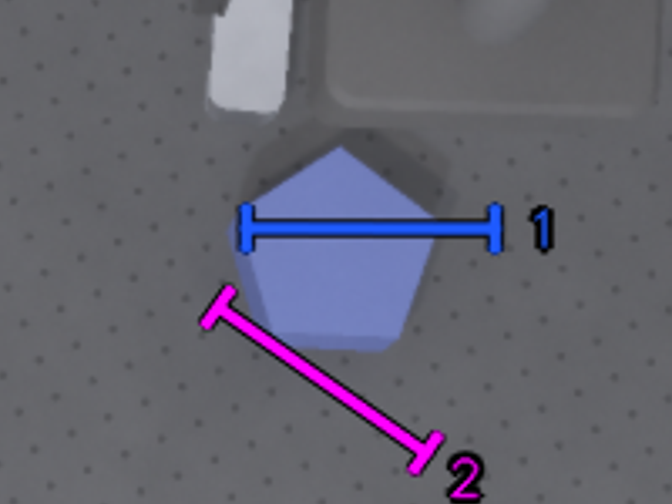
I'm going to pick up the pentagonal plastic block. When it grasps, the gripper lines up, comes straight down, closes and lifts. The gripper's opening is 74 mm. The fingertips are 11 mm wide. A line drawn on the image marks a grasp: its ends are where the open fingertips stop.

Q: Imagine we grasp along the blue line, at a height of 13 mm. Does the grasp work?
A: No
